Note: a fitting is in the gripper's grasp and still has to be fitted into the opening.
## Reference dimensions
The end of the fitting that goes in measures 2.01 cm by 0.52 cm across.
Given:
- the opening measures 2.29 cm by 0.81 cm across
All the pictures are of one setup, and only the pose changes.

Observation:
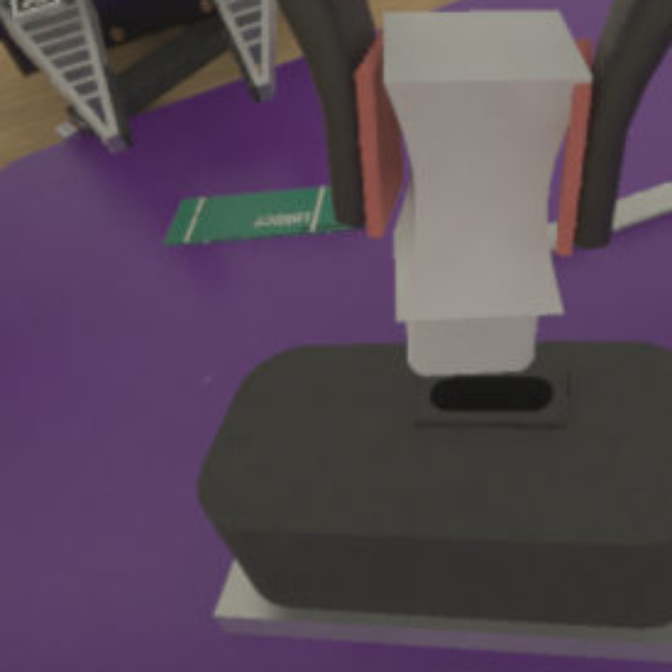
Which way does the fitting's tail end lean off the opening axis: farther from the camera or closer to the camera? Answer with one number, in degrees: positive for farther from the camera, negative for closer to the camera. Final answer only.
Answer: 0.5
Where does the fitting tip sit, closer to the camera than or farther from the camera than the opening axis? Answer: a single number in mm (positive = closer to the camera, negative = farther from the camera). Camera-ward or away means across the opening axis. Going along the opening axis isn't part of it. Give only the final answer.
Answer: 6.8
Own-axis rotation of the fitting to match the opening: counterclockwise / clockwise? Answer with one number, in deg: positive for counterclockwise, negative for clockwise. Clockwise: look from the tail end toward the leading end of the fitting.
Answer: -12.5

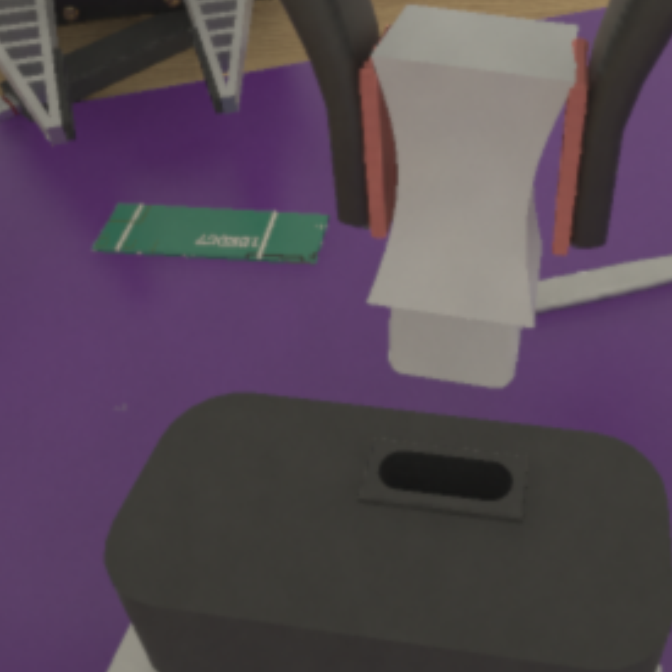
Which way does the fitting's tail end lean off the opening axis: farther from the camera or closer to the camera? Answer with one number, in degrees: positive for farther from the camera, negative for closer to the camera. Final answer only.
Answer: 3.7
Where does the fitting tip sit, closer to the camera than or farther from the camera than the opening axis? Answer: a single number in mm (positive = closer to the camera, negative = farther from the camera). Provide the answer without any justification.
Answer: -5.5
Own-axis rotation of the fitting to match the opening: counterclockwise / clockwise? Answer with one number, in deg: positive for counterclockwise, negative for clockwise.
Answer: 0.0

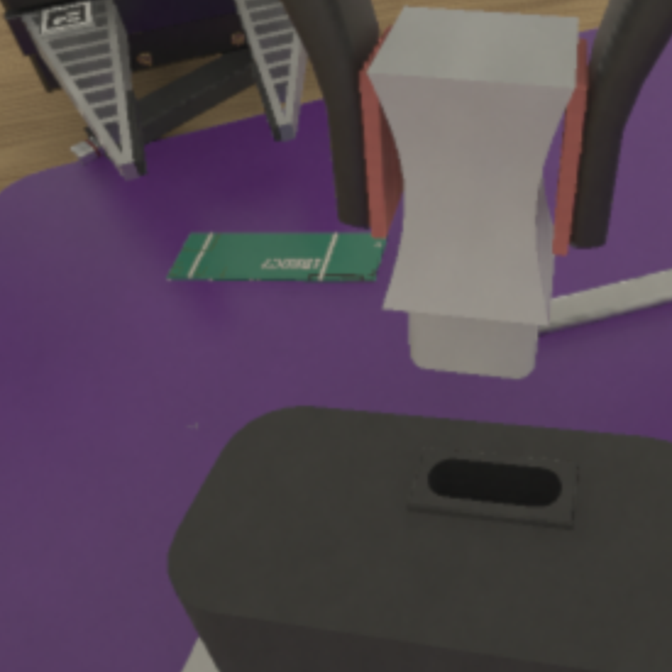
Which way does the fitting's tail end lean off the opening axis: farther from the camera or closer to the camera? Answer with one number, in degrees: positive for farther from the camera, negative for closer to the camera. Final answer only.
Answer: -2.2
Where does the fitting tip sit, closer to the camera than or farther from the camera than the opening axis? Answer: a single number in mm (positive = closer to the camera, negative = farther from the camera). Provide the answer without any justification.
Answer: -7.8
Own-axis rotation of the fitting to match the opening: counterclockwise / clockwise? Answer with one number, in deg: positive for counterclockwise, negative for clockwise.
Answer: -3.5

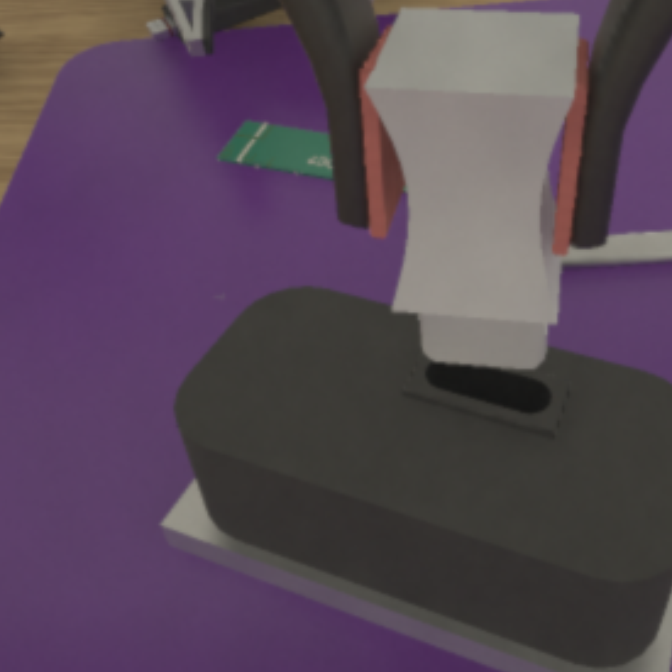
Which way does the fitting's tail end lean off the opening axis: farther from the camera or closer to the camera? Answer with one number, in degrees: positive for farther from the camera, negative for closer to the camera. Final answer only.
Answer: -2.5
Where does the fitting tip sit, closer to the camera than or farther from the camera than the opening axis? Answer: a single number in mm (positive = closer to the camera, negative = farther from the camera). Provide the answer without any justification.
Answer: 3.2
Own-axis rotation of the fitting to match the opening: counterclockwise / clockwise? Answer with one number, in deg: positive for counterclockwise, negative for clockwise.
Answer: -12.1
